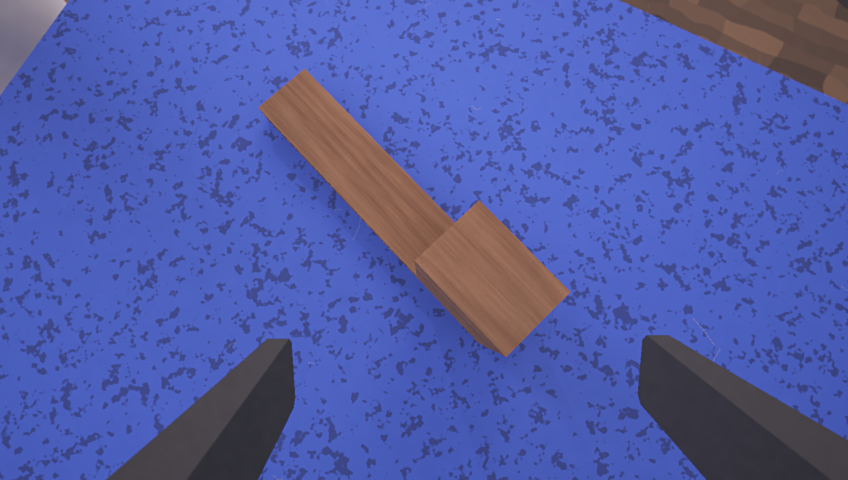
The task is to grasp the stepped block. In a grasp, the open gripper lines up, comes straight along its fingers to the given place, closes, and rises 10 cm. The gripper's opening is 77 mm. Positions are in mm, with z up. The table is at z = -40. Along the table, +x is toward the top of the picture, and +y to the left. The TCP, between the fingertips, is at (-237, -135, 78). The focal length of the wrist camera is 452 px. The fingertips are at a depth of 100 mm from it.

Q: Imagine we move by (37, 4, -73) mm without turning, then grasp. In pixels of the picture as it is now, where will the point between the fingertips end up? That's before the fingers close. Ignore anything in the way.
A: (436, 248)

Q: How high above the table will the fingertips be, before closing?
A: 45 mm

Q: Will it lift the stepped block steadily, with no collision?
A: No.
